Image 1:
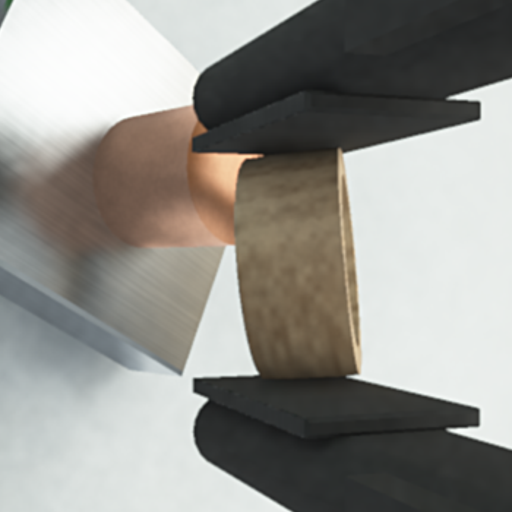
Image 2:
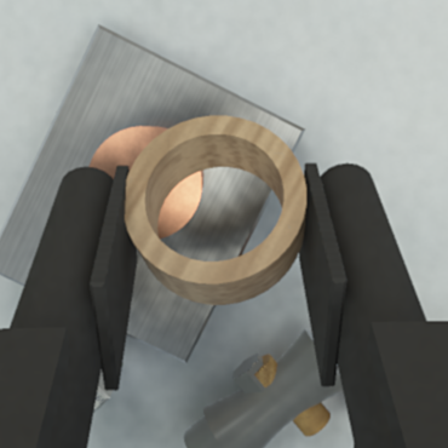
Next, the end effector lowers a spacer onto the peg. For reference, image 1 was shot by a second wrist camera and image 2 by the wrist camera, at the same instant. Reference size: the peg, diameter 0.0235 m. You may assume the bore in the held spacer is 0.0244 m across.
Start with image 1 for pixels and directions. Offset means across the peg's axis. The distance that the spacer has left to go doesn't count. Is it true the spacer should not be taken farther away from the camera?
No

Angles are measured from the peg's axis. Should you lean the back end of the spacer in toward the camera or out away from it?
toward

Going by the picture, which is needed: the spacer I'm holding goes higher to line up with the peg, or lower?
higher

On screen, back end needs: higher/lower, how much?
Lower, 3°

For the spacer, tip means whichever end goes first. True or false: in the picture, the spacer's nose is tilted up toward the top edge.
False

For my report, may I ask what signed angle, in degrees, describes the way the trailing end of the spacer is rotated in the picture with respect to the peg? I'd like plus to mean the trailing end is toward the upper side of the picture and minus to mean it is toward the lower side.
+3°
